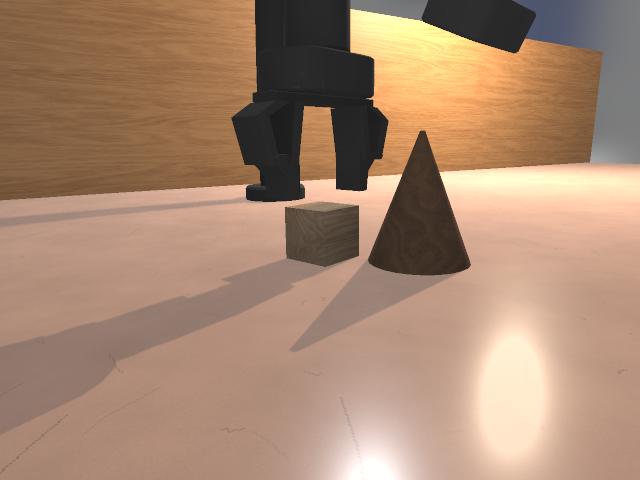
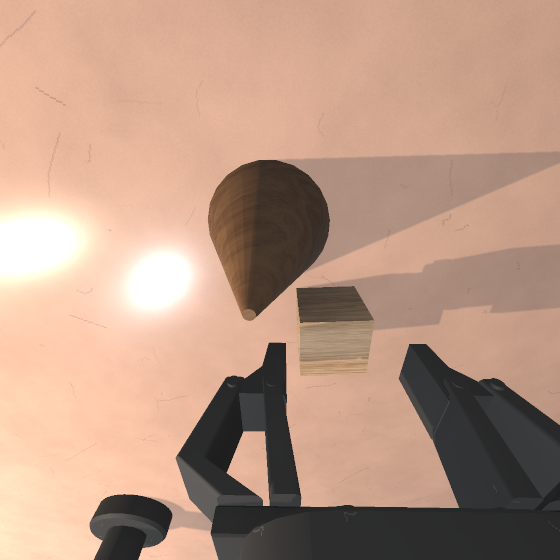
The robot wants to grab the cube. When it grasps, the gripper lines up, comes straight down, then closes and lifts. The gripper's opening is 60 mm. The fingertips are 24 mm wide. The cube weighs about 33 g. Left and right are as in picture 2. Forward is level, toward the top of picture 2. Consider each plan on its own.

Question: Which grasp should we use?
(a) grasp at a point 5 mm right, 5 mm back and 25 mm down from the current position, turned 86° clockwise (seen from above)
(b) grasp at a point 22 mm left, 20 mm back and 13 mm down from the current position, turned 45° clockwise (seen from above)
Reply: (a)

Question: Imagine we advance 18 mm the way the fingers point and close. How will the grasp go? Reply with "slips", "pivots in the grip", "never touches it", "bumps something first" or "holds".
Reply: holds

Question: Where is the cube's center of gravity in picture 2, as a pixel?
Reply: (328, 328)

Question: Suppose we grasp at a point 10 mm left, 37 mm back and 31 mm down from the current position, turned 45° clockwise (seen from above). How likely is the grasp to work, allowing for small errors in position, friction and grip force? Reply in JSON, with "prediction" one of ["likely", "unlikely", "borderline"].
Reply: {"prediction": "unlikely"}

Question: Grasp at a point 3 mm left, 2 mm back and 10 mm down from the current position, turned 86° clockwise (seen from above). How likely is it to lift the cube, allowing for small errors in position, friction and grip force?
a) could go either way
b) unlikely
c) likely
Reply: a

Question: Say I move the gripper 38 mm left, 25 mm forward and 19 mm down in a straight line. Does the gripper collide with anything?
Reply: Yes

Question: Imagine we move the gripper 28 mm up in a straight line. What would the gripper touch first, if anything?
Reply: Nothing

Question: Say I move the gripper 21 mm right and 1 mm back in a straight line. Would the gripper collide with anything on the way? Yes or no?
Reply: No

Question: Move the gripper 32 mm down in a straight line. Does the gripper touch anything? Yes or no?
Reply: No

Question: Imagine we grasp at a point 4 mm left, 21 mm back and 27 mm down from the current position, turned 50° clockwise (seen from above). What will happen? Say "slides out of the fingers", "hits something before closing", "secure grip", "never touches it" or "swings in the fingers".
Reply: hits something before closing

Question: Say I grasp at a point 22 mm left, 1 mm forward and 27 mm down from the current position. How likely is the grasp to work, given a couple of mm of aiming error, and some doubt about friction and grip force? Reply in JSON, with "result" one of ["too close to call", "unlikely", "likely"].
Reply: {"result": "unlikely"}
